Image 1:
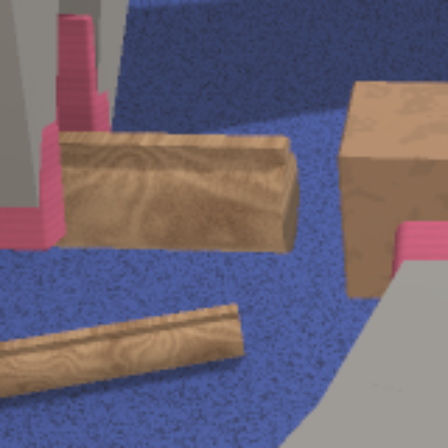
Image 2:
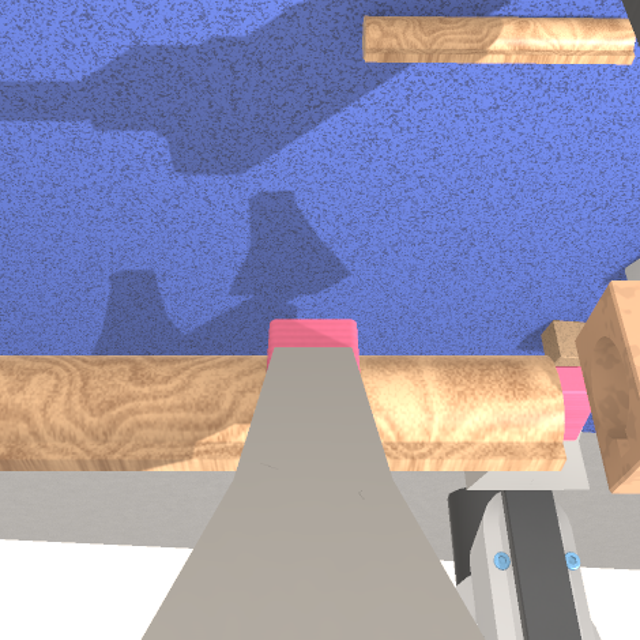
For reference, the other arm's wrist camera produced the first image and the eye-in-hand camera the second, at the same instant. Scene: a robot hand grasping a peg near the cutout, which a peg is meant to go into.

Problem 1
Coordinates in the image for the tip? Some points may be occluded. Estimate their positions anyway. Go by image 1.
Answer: [290, 202]

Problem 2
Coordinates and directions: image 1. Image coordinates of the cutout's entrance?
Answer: [349, 188]

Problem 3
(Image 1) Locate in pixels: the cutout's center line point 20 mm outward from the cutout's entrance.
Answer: [217, 185]

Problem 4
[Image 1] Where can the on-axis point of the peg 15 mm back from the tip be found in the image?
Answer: [189, 199]

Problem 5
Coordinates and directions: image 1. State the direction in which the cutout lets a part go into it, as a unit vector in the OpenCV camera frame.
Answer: [1.00, 0.02, -0.02]

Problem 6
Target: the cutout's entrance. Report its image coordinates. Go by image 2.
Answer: [608, 387]

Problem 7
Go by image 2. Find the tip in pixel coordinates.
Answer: [549, 403]

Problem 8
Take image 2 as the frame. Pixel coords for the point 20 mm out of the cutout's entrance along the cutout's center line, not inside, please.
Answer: [478, 387]

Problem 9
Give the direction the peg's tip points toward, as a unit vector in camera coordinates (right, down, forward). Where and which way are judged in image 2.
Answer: [1.00, 0.00, 0.00]

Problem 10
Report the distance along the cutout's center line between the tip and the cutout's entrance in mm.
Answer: 8.1 mm

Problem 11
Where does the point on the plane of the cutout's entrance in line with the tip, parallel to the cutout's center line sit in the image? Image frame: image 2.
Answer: [600, 403]

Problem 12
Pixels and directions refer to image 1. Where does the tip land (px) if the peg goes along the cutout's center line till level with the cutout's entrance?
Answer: [345, 203]

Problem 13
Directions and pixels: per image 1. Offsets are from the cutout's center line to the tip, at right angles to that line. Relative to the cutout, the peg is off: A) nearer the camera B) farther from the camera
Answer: A

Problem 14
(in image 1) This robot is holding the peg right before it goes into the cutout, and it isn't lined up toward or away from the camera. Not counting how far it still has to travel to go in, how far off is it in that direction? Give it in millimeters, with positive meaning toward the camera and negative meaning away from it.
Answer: +4.4 mm

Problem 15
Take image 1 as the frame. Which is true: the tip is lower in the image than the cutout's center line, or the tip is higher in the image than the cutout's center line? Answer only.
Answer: lower

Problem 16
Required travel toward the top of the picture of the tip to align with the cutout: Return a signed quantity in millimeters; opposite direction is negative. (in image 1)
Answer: 2.2

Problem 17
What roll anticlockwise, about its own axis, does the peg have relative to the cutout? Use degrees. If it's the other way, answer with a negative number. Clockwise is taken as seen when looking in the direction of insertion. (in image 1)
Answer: 7
